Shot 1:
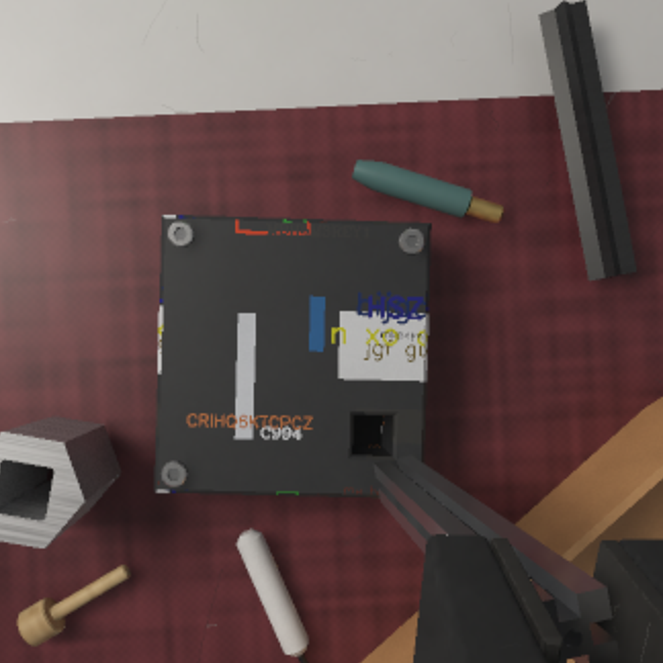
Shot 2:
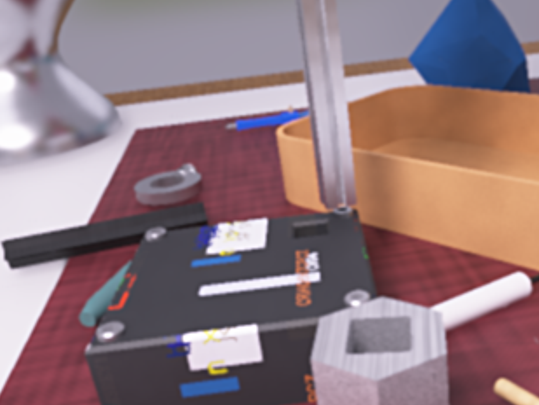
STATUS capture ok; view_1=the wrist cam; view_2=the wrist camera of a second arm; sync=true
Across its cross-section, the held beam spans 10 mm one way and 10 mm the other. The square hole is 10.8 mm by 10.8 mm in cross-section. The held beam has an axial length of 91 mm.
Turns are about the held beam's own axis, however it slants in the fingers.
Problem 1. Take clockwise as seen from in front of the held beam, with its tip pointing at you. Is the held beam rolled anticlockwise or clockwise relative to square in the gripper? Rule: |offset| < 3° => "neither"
Clockwise
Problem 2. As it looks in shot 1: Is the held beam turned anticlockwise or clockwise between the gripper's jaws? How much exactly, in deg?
Anticlockwise, 13°
